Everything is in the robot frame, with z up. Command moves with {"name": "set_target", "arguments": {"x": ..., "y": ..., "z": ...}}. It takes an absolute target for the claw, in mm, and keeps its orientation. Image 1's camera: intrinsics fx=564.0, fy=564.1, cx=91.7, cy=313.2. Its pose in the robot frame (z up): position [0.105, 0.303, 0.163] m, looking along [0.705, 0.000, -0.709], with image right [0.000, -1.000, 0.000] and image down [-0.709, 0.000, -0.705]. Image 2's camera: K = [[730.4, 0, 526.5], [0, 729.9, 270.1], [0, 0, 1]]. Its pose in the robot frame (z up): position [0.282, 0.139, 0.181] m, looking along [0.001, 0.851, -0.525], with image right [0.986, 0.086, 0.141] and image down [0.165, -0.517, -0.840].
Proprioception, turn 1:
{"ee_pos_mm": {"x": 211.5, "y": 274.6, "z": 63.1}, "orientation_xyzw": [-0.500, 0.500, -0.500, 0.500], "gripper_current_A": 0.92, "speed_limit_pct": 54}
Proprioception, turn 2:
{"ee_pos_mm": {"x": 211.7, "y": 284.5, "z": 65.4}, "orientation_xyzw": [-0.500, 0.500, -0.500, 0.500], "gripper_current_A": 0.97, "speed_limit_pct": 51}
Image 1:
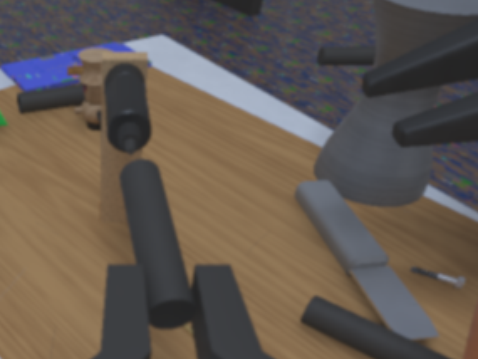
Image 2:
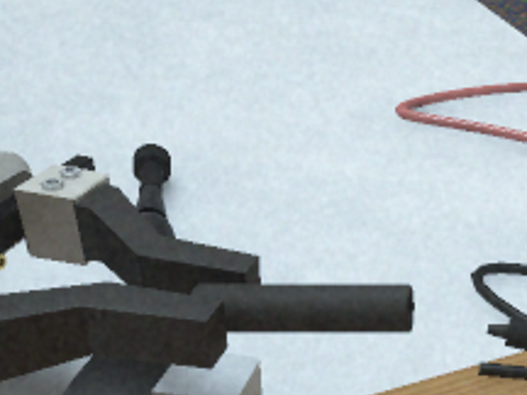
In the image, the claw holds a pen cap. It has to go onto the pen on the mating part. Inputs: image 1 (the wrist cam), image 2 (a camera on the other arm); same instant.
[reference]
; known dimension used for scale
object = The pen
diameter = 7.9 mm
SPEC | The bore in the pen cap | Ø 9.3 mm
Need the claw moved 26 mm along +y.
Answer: {"name": "set_target", "arguments": {"x": 211.7, "y": 310.5, "z": 65.4}}
